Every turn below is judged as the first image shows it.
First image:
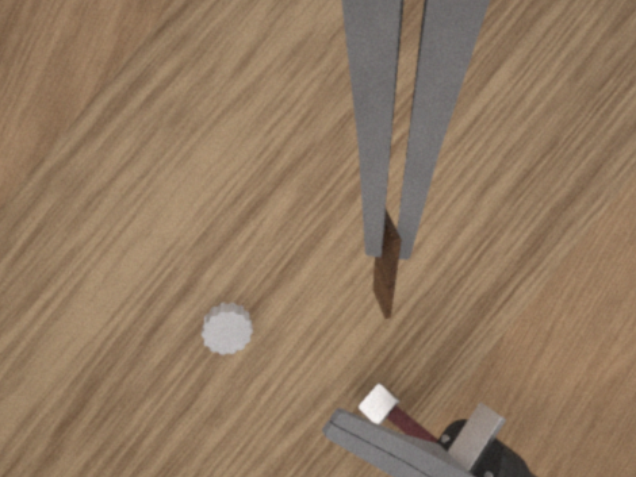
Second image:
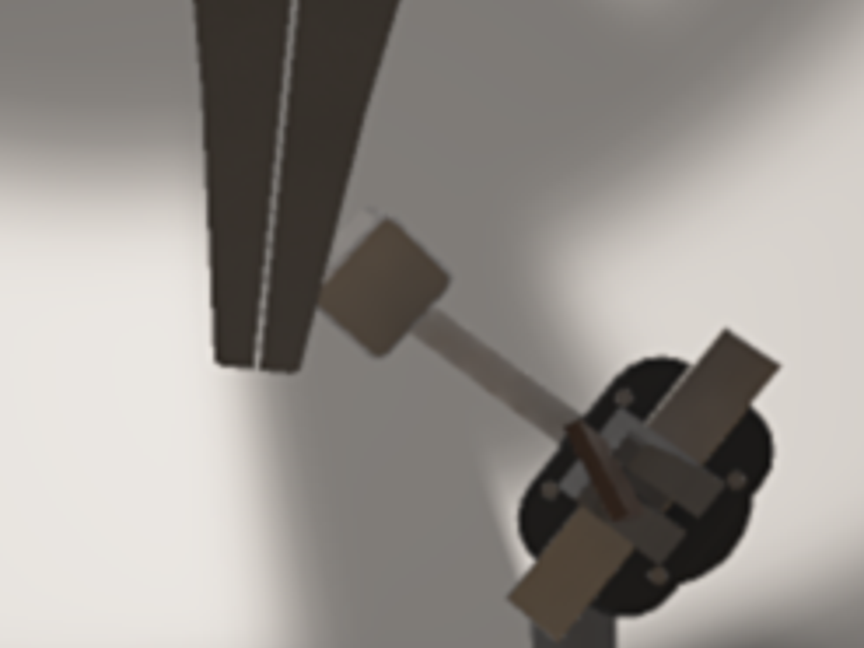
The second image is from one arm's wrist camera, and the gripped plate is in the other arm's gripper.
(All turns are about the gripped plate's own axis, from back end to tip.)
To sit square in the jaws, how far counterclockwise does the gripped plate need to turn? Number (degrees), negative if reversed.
-25.1

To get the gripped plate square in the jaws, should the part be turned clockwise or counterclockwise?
clockwise
